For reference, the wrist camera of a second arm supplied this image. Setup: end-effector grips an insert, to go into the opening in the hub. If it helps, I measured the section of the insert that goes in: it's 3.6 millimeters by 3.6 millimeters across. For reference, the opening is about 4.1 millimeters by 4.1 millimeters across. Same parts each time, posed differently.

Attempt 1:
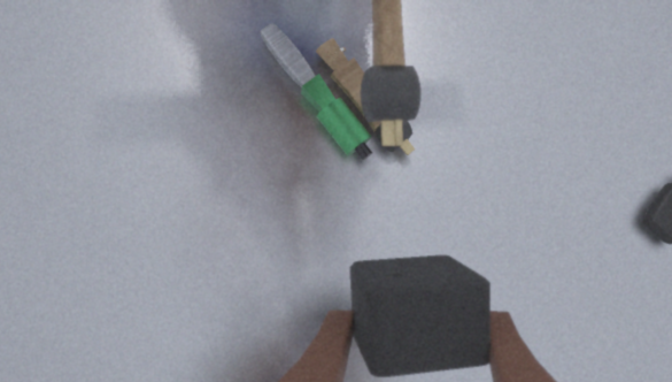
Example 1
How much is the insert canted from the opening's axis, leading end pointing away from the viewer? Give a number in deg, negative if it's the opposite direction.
0
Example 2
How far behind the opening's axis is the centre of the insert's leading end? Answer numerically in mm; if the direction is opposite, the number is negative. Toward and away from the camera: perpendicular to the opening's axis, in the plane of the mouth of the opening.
-5.1

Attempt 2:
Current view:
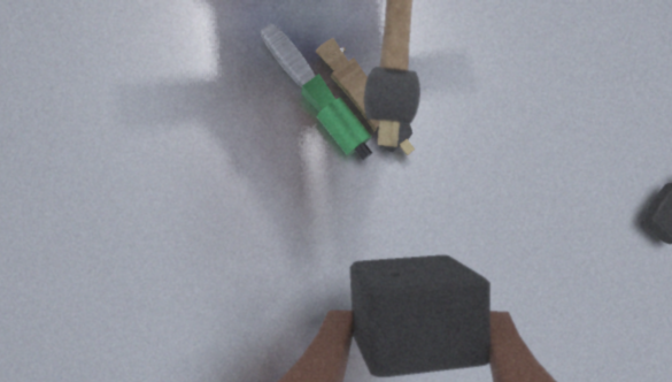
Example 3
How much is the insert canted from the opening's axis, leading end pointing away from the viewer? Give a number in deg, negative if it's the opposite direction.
1
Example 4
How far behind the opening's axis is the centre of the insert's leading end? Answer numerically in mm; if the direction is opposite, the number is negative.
-1.6

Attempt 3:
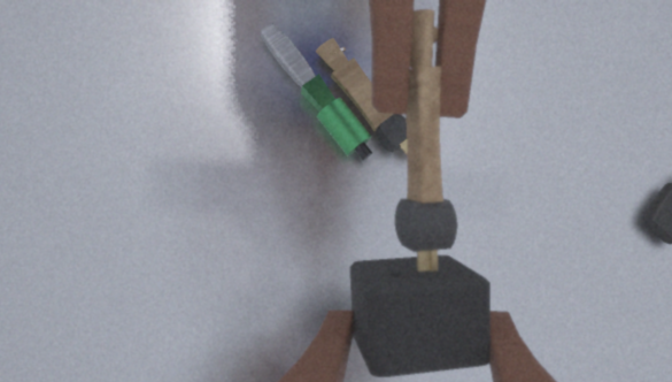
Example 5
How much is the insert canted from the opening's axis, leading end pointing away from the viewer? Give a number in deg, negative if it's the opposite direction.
1
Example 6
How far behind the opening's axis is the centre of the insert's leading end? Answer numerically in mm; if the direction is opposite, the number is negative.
-4.5

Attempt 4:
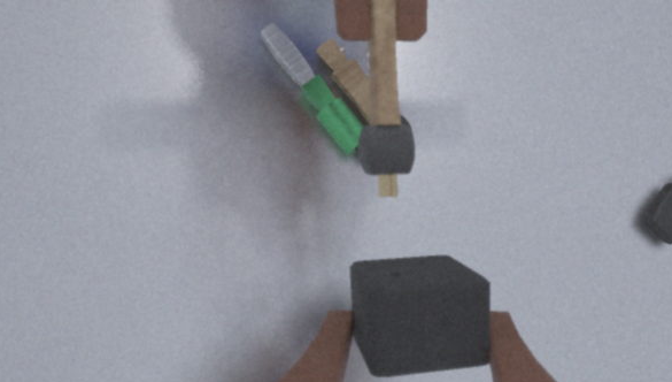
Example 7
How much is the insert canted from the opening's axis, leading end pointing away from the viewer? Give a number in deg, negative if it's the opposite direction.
0
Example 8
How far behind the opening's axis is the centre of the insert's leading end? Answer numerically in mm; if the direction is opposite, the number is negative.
0.0

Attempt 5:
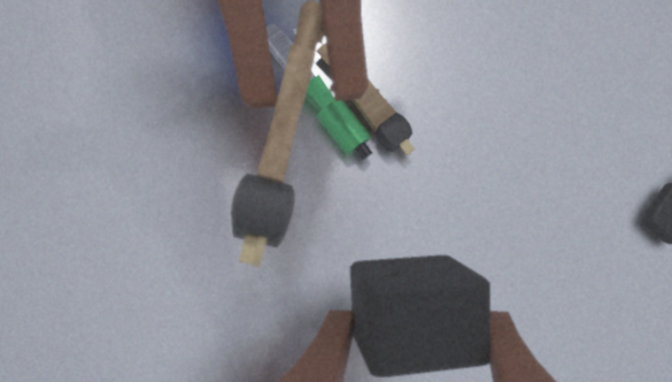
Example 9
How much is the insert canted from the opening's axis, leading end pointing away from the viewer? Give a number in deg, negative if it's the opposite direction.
-22
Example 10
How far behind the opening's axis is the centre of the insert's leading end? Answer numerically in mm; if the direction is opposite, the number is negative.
-19.8

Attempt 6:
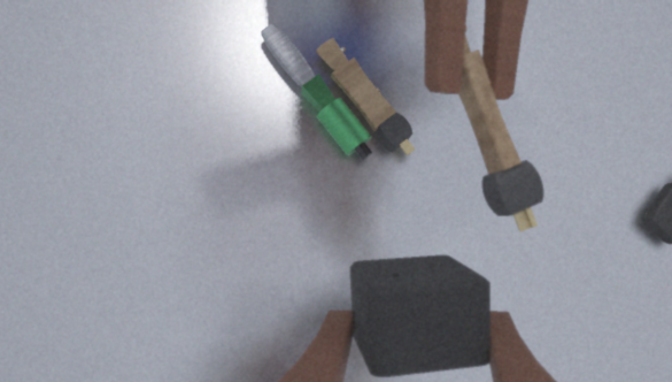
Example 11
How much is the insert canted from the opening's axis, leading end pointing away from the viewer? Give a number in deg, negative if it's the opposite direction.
0
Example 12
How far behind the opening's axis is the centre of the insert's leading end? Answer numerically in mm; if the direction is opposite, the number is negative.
10.5

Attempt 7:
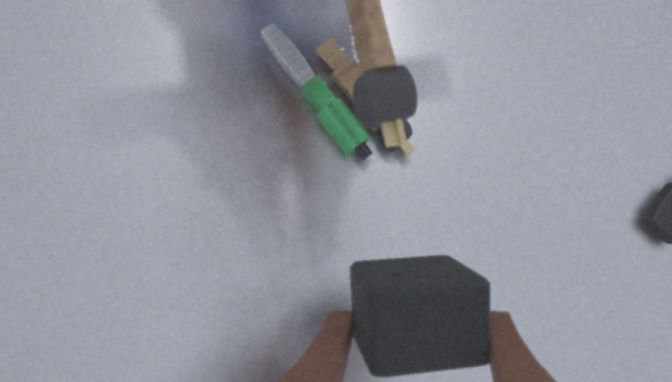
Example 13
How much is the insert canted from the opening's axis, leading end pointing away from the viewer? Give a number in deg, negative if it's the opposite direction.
-6
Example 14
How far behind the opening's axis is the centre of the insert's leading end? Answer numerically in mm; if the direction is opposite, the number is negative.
-1.8

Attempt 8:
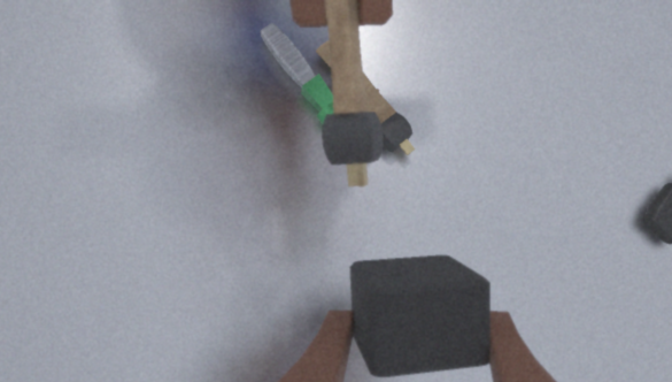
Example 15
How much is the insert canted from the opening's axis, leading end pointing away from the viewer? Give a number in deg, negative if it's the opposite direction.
2
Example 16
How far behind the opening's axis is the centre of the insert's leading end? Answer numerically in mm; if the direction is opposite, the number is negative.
-1.4
